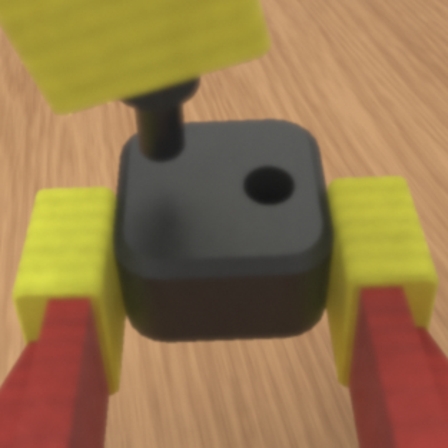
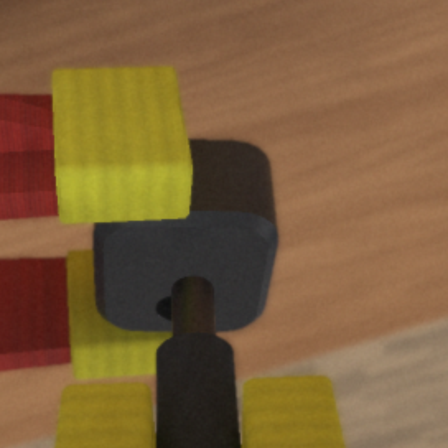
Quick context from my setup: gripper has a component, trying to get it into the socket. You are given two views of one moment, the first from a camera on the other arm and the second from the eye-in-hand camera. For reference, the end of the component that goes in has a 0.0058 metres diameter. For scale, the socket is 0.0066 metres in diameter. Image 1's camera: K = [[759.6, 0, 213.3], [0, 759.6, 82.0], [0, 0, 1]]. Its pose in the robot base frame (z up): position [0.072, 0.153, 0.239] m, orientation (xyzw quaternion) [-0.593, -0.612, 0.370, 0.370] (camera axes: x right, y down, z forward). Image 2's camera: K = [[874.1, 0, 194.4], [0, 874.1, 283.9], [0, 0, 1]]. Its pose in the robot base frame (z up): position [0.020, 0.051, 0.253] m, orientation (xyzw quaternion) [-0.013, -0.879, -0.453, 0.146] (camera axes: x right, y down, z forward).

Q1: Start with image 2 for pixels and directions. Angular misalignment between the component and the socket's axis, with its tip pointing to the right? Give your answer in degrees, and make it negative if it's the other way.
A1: 0
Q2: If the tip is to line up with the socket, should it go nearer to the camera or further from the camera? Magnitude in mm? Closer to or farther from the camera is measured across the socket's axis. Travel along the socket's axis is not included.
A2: 13.2 mm further
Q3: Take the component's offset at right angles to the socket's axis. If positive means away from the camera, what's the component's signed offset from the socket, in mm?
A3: -13.2 mm
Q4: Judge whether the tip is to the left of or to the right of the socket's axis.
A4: Right
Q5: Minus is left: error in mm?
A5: 2.2 mm
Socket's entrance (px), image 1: (268, 185)
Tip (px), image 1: (162, 146)
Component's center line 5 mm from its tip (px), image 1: (159, 117)
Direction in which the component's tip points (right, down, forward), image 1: [0.02, 0.76, 0.65]
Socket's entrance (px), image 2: (177, 308)
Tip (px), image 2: (192, 288)
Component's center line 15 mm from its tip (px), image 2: (196, 383)
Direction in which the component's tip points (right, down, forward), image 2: [-0.03, -0.79, 0.61]
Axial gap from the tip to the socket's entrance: 6.5 mm
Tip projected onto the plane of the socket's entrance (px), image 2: (191, 251)
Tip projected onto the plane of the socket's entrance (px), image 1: (166, 180)
